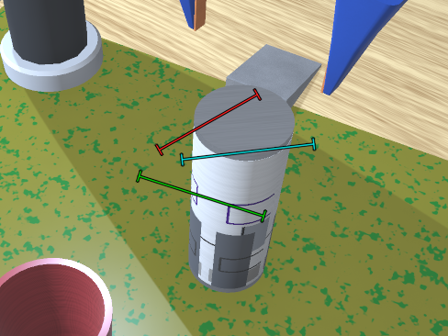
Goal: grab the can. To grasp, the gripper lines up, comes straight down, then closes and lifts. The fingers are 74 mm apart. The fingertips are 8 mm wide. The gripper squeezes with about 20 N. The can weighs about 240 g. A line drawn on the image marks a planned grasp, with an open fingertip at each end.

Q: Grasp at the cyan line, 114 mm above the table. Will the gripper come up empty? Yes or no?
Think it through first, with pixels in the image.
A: Open fingertips: [182, 159] and [313, 144]
Way in: clear.
The fingers overlap it by 20 mm from their tips.
Width at the pads: 52 mm
Once gripped, the pads press on it about 5° from head-on.
Weight: about 240 g
Center of mass: [234, 198], 6 mm horizontally from the middle of where it's gripped
The pads can hold that.
Answer: No
